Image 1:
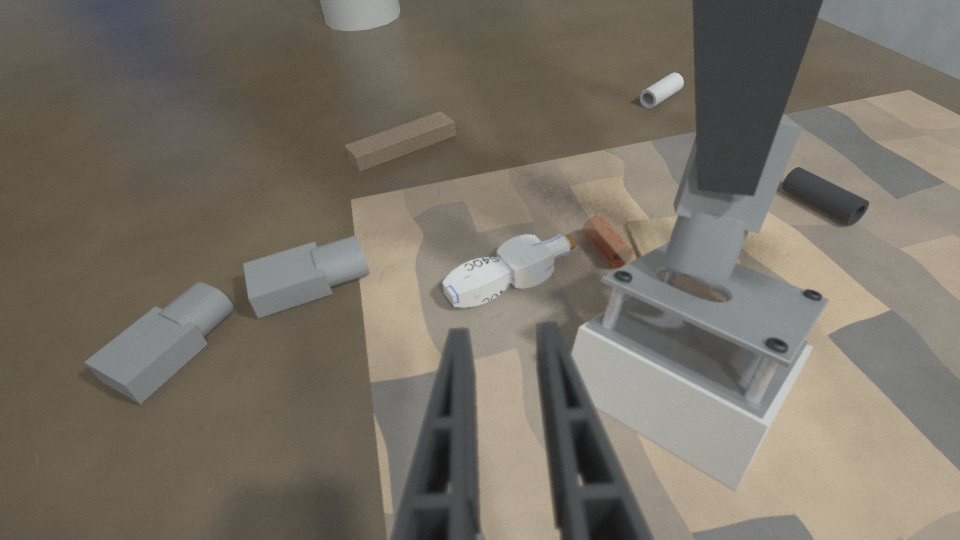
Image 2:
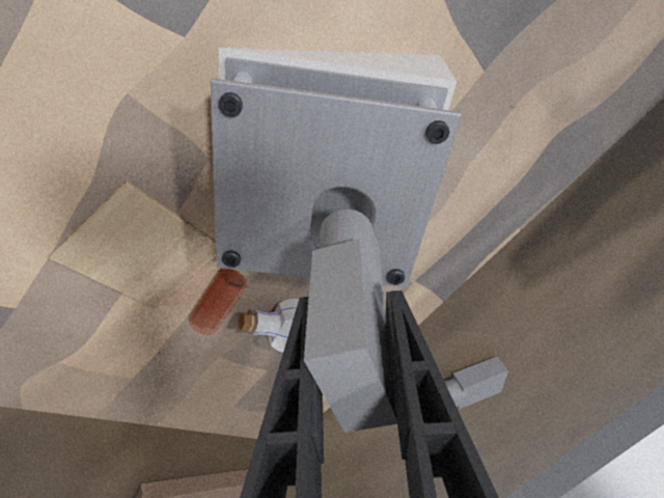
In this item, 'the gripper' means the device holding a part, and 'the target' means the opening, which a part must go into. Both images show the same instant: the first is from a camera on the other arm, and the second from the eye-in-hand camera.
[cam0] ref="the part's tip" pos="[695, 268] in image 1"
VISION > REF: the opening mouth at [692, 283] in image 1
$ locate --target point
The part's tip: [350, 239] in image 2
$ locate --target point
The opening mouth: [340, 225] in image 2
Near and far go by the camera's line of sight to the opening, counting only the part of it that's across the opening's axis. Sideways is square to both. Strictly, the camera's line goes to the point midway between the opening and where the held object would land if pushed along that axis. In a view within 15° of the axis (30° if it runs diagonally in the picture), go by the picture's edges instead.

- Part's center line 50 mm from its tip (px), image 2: [353, 372]
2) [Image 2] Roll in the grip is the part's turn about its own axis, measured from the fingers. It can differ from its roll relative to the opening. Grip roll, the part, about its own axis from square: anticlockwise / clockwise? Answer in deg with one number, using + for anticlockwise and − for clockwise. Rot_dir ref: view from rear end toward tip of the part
14
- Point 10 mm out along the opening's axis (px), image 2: [340, 244]
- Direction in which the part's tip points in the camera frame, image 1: [-0.16, 0.89, 0.43]
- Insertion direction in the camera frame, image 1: [-0.16, 0.89, 0.43]
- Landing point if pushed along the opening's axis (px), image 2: [349, 227]
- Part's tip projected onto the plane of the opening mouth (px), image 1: [689, 285]
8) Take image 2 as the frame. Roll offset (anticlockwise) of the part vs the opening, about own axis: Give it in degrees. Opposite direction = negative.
26
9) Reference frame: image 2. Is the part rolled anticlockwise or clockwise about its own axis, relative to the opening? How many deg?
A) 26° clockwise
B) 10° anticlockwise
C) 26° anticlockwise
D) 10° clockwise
C
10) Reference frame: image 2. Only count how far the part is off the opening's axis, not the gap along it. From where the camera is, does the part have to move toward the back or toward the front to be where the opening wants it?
front
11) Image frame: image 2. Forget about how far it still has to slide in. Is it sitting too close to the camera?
No
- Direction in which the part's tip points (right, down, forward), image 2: [0.01, -0.61, 0.79]
